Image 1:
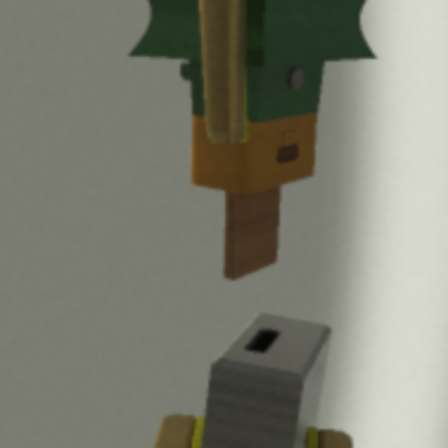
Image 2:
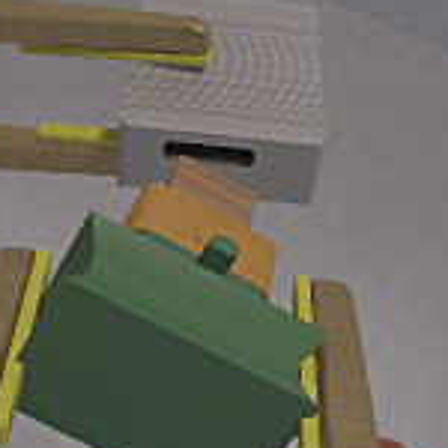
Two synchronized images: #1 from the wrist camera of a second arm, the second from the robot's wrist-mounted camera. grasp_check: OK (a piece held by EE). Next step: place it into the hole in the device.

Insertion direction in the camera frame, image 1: [-0.11, 0.91, 0.40]
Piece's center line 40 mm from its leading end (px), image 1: (258, 55)
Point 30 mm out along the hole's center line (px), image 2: (200, 264)
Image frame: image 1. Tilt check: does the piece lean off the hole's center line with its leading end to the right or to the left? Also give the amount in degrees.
Right, 5°
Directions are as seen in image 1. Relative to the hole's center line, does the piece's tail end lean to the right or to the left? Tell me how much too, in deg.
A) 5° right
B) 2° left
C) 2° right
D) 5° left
D
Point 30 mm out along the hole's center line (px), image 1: (285, 183)
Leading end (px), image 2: (216, 178)
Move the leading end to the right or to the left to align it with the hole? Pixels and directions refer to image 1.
Right
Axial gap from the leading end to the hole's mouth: 12.7 mm
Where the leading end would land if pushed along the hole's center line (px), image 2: (219, 135)
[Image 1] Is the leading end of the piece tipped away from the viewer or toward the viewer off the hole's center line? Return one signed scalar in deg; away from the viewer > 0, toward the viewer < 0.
+7
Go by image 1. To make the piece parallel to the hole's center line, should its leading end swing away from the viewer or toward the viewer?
Toward
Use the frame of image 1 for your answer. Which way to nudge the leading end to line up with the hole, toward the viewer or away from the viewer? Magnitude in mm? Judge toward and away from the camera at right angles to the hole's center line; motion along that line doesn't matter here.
Toward, 2.2 mm
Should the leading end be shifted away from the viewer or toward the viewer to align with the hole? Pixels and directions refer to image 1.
Toward
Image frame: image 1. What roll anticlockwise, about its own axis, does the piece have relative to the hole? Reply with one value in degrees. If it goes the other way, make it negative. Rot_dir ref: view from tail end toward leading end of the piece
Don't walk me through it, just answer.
-21
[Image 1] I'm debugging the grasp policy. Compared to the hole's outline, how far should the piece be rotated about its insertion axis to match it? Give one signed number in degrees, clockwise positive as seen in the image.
-21°
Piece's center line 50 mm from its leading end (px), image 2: (157, 379)
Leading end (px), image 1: (251, 269)
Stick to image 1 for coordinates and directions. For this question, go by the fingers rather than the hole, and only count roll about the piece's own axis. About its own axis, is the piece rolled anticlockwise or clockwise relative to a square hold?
Clockwise
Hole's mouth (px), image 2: (209, 154)
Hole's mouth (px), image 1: (263, 340)
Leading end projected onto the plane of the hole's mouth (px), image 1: (242, 334)
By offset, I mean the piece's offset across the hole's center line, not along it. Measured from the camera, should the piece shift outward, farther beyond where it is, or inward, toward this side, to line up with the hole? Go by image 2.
Outward
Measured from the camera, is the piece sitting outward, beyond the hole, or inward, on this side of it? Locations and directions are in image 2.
Inward
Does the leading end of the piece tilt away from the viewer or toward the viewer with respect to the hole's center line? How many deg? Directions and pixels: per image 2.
Away, 4°
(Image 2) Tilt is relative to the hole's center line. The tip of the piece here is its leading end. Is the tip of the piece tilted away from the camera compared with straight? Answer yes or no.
yes
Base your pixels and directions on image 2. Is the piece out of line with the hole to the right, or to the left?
right
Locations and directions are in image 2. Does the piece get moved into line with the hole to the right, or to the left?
left
